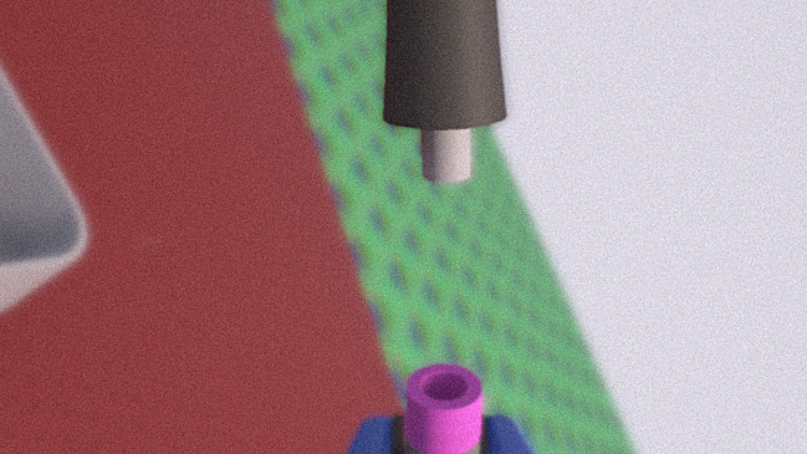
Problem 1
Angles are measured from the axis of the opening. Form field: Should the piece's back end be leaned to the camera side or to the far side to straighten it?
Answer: The back end should be leaned 8° to the camera side.
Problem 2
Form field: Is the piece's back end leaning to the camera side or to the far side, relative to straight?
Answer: The back end leans 8° to the far side.
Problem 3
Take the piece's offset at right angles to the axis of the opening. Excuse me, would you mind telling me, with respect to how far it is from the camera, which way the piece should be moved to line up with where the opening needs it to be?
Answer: Farther from the camera
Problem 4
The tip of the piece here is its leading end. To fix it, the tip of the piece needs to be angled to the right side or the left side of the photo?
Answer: It needs to be angled to the left side.
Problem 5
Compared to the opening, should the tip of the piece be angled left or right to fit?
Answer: Left.
